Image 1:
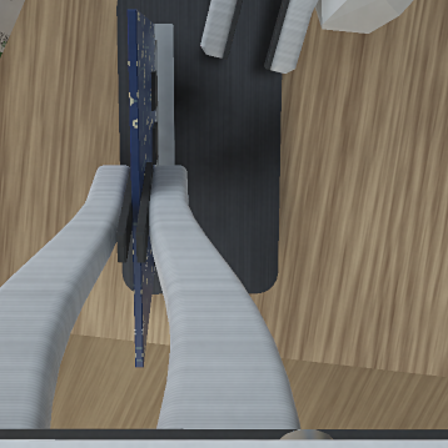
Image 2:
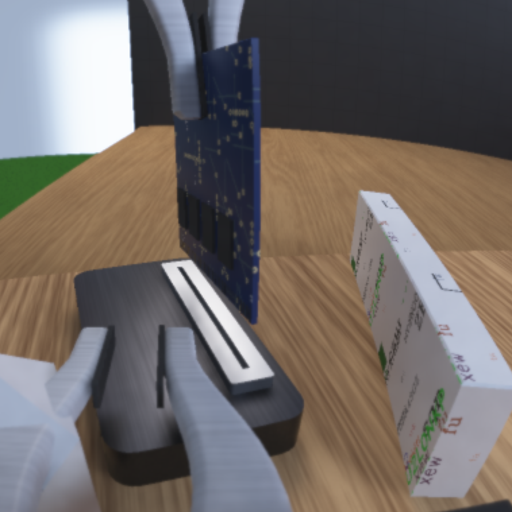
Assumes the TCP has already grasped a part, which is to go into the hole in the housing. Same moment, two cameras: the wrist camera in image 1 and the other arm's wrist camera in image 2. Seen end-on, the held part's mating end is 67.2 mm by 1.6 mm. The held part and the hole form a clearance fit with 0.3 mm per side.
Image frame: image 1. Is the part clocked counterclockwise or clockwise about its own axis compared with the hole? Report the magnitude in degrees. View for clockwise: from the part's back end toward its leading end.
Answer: 0 degrees
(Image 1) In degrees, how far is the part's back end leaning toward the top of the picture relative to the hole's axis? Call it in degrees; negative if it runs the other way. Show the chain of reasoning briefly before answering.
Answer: Leading end at (153, 141)
50 mm back along its center line: (142, 180)
If it were straight, that would be at (142, 160)
The difference has a component of 20.3 px toward the bottom of the picture
At about 4.73 px/mm, that's 20.3 / 4.73 = 4.3 mm
Its back end leans asin(4.3 / 50) = 5° that way, so its leading end points toward the top of the picture
Answer: -5
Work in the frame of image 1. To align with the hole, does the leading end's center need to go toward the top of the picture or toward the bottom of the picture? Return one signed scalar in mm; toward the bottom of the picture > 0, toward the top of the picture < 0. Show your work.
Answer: Leading end at (153, 141), hole at (155, 148)
Gap along the axis ≈ 12.7 mm
Pushed straight in, it lands at (155, 137)
Its miss has a component of 10.3 px toward the top of the picture
Scale that way ≈ 3.11 px/mm
Offset = 10.3 / 3.11 = 3.3 mm
Answer: 3.3
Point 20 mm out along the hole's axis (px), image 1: (152, 154)
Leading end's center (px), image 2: (210, 277)
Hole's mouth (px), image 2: (207, 308)
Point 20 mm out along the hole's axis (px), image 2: (207, 251)
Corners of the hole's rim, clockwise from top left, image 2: (177, 267), (182, 267), (249, 366), (241, 367)
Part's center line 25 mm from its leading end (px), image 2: (209, 197)
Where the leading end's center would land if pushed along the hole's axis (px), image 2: (210, 313)
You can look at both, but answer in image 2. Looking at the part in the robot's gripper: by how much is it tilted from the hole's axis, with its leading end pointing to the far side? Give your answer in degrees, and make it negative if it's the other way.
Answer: -5
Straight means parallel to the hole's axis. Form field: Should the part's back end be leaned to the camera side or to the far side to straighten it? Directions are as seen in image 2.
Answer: The back end should be leaned 5° to the camera side.
